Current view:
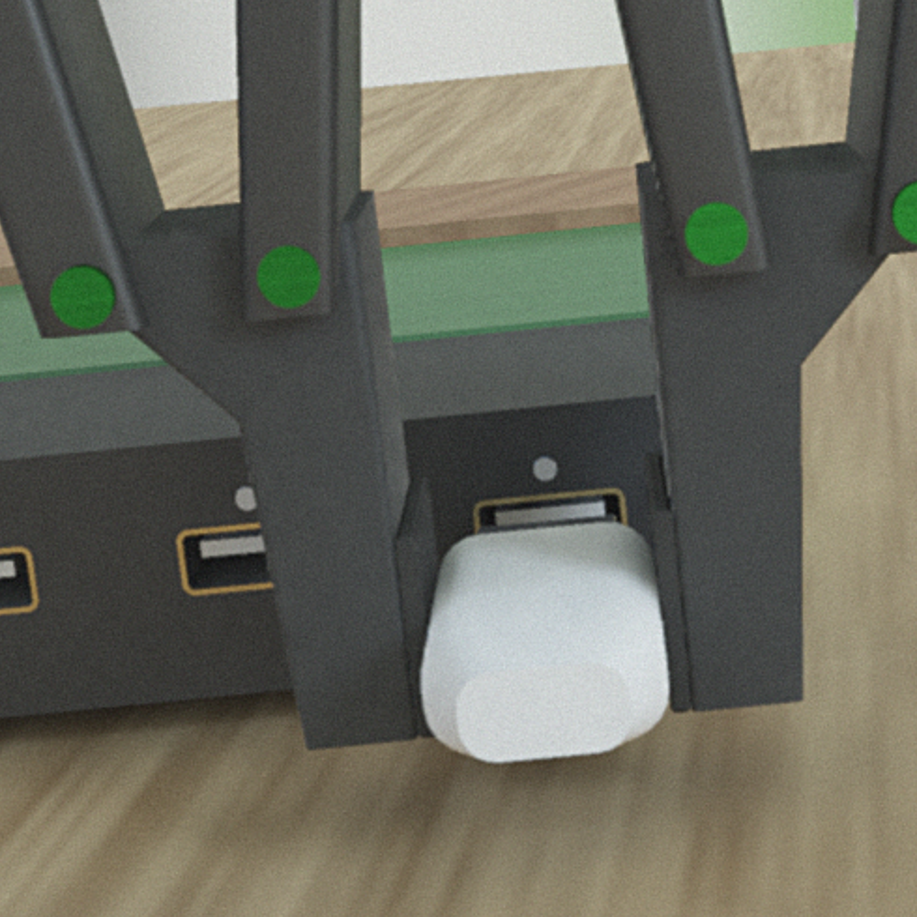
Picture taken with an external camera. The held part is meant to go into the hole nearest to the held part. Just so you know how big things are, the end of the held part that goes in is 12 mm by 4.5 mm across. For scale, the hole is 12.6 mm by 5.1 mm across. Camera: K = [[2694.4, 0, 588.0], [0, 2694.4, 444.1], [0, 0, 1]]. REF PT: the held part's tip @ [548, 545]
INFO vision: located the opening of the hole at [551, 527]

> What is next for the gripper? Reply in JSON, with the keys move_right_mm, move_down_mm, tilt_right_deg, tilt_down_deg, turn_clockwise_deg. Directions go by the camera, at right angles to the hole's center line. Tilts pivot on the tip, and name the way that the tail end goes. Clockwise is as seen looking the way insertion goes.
{"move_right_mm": 0.2, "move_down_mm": -0.1, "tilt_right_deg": 0, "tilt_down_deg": 0, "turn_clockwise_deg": 0}
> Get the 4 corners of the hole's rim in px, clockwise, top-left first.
[477, 506], [619, 491], [624, 547], [483, 561]
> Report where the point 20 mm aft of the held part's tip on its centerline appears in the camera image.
[547, 610]
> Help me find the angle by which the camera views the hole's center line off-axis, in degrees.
14
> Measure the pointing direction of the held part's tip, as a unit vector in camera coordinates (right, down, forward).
[-0.01, -0.22, 0.98]
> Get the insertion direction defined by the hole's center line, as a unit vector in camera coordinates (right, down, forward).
[-0.01, -0.22, 0.98]
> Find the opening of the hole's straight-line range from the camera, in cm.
24.0 cm
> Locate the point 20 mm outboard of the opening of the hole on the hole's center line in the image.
[550, 587]
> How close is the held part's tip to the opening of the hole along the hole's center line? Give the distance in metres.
Hard to tell from nearly end-on: roughly 0.0000 to 0.0230 m. A look from the side would help.
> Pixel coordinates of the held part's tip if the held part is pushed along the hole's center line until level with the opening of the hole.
[549, 528]
